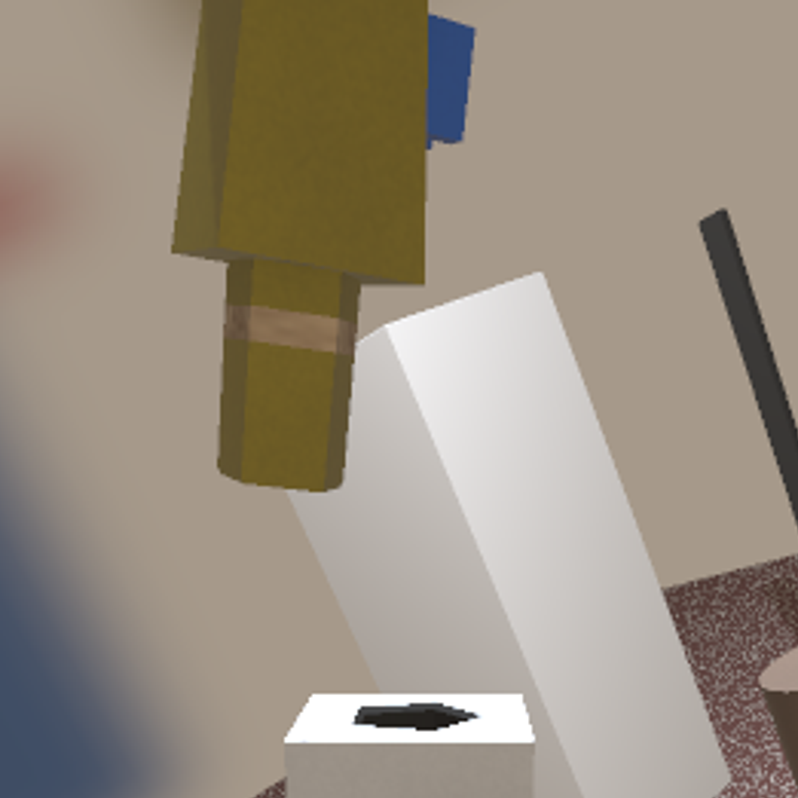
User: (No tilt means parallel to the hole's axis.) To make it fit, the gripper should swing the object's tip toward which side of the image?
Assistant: Right
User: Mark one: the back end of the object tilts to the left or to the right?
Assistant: right
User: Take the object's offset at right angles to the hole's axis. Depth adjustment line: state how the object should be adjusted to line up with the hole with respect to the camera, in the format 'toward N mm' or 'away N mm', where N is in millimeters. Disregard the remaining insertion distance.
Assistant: away 5.3 mm
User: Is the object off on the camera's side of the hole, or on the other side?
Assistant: the camera's side
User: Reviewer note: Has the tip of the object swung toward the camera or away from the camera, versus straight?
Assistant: The tip has swung 4° away from the camera.
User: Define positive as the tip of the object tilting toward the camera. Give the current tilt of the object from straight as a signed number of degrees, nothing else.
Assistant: -4
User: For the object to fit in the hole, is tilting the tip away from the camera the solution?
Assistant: No
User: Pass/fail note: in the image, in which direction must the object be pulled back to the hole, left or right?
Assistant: Right
